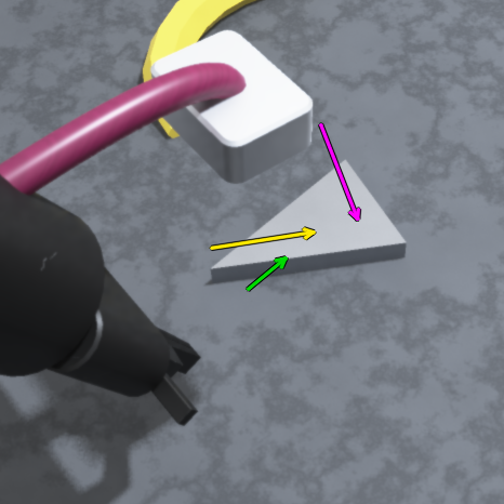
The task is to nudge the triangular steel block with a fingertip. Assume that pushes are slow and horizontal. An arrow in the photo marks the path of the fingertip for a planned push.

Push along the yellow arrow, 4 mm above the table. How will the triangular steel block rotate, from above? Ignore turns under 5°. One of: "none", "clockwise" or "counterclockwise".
counterclockwise
